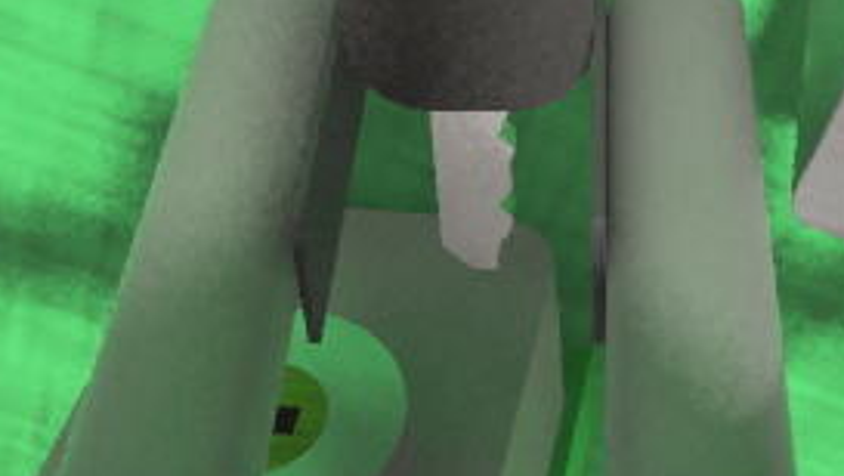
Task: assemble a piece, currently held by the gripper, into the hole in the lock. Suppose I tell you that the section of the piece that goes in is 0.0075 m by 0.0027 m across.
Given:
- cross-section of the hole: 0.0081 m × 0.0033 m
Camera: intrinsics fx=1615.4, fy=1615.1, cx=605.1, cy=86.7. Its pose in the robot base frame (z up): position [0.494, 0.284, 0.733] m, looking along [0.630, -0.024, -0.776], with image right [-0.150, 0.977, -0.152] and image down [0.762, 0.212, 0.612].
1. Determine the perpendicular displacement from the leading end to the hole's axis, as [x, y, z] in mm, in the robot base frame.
[3.7, -19.8, 11.8]

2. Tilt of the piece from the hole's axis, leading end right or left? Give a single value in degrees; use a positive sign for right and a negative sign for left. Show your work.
Leading end at (485, 257)
20 mm back along its center line: (474, 89)
If it were straight, that would be at (467, 86)
The difference has a component of 6.8 px right
At about 11.86 px/mm, that's 6.8 / 11.86 = 0.6 mm
Its back end leans asin(0.6 / 20) = 2° that way, so its leading end points left
So: -2

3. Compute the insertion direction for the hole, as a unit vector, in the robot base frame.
[0.98, 0.19, 0.00]

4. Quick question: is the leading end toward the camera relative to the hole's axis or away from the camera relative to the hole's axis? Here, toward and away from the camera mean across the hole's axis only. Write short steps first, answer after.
Leading end at (485, 257), hole at (255, 417)
Gap along the axis ≈ 11.3 mm
Pushed straight in, it lands at (495, 342)
Its miss has a component of 25.0 px away from the camera
Scale that way ≈ 7.86 px/mm
Offset = 25.0 / 7.86 = 3.2 mm
So: away

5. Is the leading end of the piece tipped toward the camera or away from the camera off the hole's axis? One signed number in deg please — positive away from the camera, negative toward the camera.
2

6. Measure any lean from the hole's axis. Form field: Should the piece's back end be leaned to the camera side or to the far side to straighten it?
The back end should be leaned 2° to the far side.

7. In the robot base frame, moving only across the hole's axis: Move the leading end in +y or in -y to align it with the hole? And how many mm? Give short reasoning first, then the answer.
Move right ≈ -23.2 mm, along [-0.17, 0.91, -0.38]
Move away from the camera ≈ -3.2 mm, along [0.07, -0.38, -0.92]
y: -23.2 × 0.91 + -3.2 × -0.38 = -19.9 mm
So: 19.9 mm -y

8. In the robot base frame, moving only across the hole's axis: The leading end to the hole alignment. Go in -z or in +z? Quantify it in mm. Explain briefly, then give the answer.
Move right ≈ -23.2 mm, along [-0.17, 0.91, -0.38]
Move away from the camera ≈ -3.2 mm, along [0.07, -0.38, -0.92]
z: -23.2 × -0.38 + -3.2 × -0.92 = 11.8 mm
So: 11.8 mm +z

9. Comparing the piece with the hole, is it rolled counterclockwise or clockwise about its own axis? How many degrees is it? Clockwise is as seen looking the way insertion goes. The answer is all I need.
9° counterclockwise
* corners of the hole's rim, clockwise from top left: (219, 399), (302, 407), (291, 435), (207, 427)
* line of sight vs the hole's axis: 43°
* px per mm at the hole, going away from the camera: 8.1
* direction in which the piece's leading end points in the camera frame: [0.00, 0.78, 0.63]
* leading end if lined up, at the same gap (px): (233, 332)
